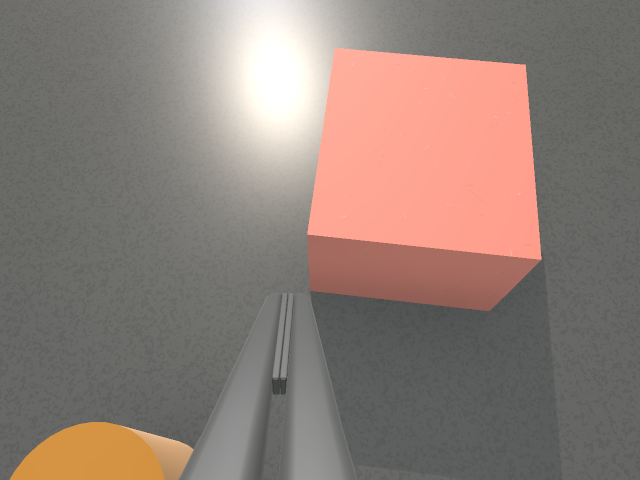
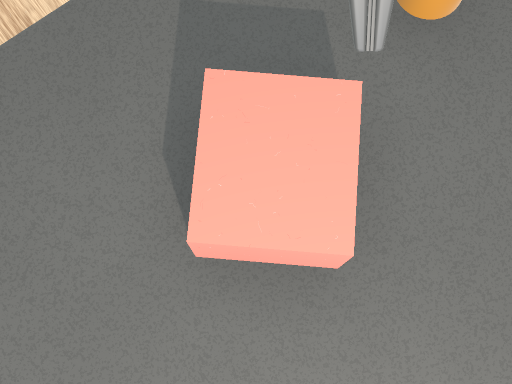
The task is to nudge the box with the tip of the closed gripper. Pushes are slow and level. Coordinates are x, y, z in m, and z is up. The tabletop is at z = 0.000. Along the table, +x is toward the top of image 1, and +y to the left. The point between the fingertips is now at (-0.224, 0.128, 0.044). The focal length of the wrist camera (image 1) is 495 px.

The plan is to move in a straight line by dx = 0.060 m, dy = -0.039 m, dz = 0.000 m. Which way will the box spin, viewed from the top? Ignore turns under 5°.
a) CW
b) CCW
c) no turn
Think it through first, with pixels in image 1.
The push goes from (288, 299) to (398, 144).
In image 1, it goes mostly up.
The center of mass is at (413, 182). Projected to the push's height, it's at (422, 155).
The push's line passes left of the center of mass.
Pushing up, left of the center of mass, turns it clockwise.
Answer: a
